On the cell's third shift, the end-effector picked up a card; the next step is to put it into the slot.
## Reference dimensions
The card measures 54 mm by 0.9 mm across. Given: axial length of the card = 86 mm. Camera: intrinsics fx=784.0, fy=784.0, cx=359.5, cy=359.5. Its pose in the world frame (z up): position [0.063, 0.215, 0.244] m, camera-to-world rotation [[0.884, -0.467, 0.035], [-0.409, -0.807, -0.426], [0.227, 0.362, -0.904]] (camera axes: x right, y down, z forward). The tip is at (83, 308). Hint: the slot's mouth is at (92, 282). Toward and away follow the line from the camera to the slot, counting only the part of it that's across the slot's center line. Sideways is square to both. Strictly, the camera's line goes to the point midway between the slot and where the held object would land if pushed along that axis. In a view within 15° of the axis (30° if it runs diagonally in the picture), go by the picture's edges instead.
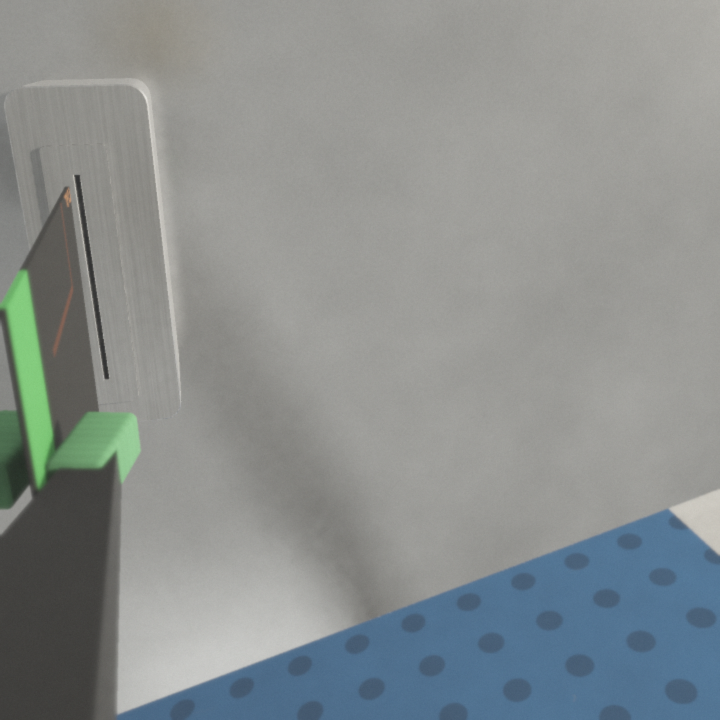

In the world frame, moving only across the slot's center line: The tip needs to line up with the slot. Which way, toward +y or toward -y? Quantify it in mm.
2 mm -y

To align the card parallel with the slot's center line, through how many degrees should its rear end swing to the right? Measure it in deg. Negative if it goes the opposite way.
-1

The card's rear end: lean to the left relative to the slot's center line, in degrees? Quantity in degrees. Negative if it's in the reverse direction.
-1

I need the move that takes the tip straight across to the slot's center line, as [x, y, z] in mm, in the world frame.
[-1.1, -1.5, 0.0]

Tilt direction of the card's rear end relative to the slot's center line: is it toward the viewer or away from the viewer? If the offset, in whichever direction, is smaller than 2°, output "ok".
ok

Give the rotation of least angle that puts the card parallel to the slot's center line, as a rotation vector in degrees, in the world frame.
[-1, -1, 0]

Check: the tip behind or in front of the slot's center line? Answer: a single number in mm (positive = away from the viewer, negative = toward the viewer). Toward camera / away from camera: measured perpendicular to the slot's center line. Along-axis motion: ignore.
-2

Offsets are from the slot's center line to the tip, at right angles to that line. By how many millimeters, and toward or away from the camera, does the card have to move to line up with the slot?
2 mm away from the camera.

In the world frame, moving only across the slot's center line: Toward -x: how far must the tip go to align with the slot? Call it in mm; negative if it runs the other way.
1

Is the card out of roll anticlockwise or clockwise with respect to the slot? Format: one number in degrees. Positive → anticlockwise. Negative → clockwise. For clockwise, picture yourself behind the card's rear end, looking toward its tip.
-1

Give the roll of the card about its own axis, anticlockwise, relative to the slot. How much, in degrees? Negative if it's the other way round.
-1
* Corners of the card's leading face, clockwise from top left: (65, 193), (70, 193), (99, 411), (95, 411)
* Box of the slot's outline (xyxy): [74, 179, 109, 376]
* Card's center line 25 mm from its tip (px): (74, 346)
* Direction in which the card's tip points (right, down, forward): [-0.25, -0.36, 0.90]

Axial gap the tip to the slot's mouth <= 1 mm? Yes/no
No
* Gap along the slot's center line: 28 mm
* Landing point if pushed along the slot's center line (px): (93, 275)
